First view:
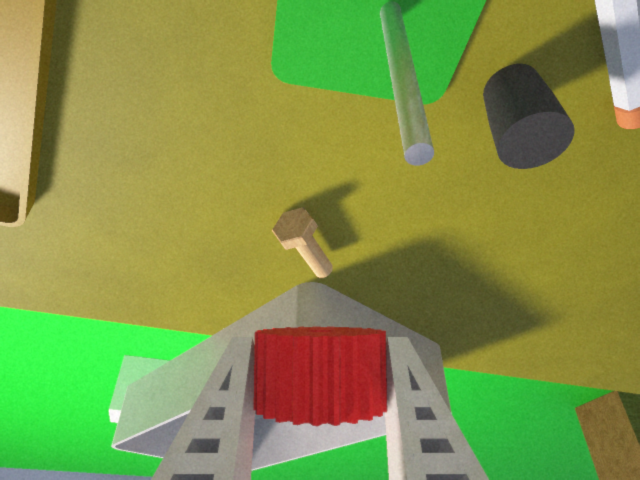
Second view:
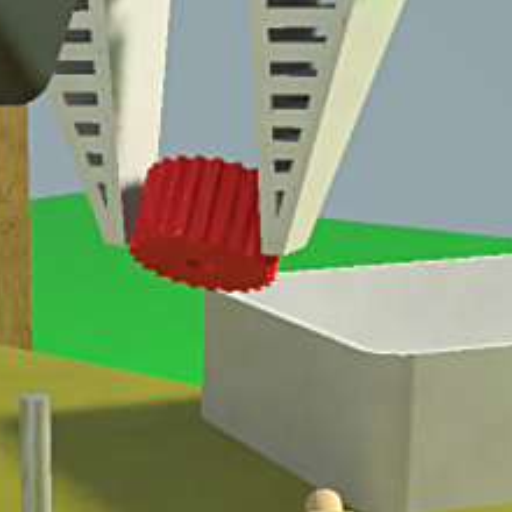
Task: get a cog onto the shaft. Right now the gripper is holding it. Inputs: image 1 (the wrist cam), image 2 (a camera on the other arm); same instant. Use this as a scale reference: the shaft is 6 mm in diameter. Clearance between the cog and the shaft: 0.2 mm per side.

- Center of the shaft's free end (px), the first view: (419, 154)
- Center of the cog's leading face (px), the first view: (320, 330)
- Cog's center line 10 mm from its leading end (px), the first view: (320, 374)
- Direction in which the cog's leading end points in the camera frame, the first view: [0.00, -0.99, 0.12]
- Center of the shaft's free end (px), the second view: (34, 396)
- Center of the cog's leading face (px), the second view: (200, 265)
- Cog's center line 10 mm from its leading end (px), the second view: (211, 220)
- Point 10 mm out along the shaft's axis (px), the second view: (33, 346)
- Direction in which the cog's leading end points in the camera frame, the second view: [-0.24, 0.96, -0.17]
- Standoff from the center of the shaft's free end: 22 mm
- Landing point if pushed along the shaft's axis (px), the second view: (199, 368)
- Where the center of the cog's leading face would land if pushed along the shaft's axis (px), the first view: (320, 256)
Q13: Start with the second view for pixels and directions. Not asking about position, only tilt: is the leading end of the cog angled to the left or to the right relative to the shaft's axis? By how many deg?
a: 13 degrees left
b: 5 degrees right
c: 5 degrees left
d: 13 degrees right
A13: a
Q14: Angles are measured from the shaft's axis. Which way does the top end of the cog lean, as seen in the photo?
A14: Right
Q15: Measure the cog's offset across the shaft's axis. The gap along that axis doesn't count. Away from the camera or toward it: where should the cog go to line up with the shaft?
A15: Toward it
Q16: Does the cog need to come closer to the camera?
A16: Yes.
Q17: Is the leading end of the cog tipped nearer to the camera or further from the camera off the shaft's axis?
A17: Nearer
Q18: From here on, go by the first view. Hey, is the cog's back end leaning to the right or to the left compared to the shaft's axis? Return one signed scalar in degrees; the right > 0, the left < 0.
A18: -4
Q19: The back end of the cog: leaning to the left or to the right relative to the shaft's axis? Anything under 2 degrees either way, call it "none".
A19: Left
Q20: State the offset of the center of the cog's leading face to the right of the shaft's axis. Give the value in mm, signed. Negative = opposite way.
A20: -25
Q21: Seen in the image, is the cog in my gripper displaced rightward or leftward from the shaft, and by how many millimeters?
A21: Leftward, 25 mm
